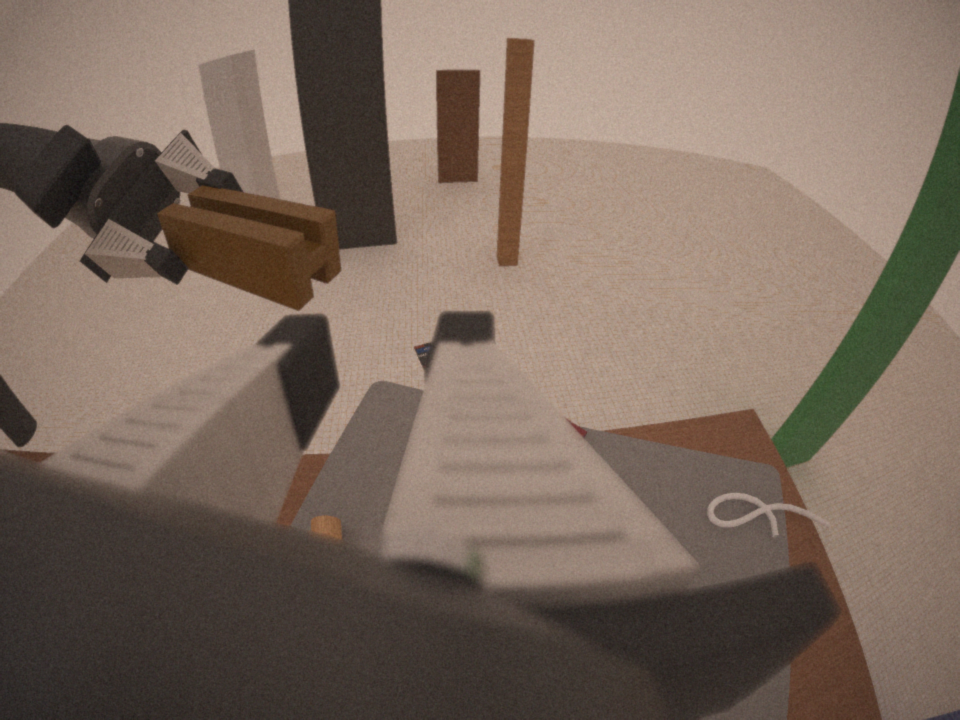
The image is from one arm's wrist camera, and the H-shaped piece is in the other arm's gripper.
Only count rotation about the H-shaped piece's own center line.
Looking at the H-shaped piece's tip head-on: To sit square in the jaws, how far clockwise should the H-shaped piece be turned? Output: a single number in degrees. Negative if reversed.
-23
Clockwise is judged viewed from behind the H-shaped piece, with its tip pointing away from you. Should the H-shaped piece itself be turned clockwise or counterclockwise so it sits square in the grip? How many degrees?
Clockwise, 23 degrees
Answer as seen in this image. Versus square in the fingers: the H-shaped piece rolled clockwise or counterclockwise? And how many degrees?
Clockwise, 23 degrees
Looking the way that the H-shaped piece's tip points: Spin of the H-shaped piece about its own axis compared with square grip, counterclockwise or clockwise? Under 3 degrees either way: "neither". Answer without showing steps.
Counterclockwise
